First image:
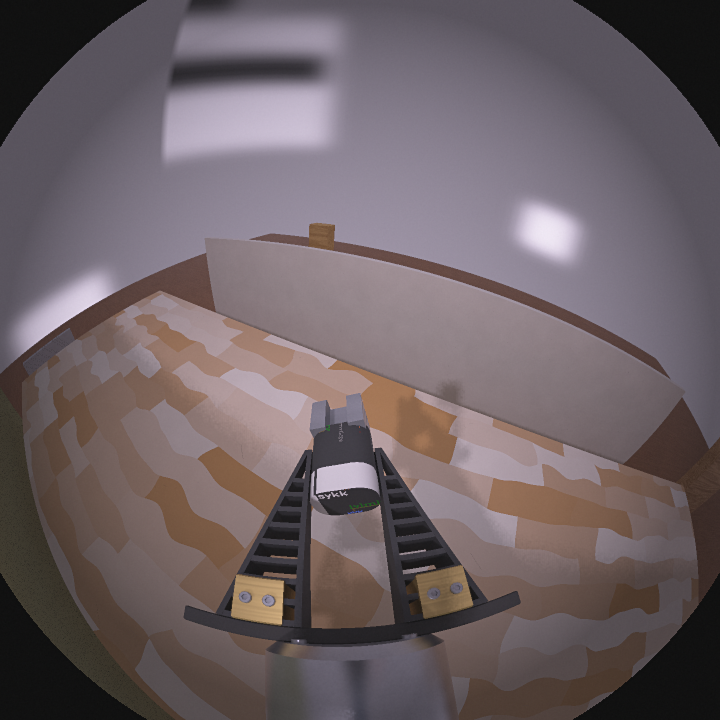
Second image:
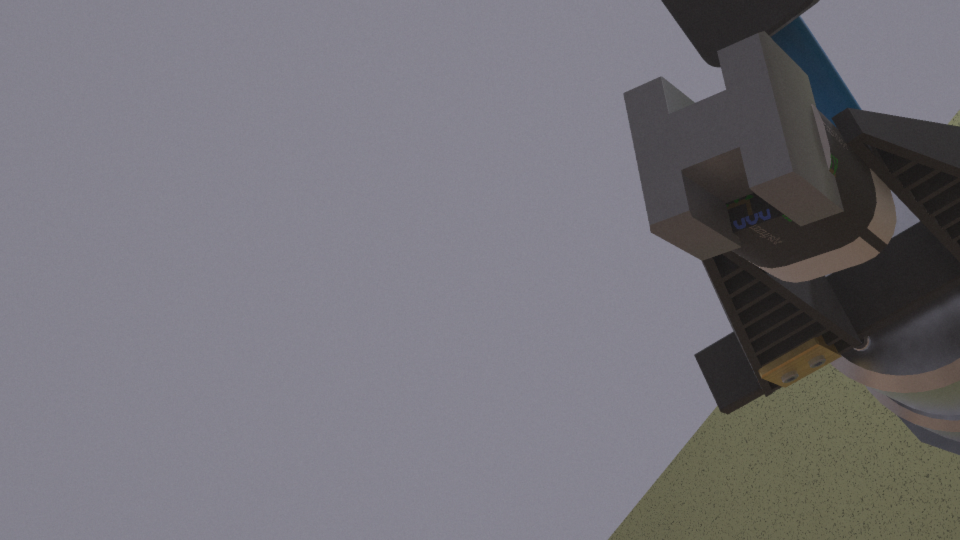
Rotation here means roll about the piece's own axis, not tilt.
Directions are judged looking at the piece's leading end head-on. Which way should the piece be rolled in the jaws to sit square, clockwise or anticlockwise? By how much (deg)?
13.5 degrees anticlockwise
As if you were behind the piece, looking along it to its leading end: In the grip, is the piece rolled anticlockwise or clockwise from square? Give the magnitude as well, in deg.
13.5 degrees anticlockwise
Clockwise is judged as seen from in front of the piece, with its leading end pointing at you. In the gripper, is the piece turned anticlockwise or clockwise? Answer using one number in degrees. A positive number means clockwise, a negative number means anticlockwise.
13.5
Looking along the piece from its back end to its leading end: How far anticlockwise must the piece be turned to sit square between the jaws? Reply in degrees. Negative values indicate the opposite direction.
-13.5
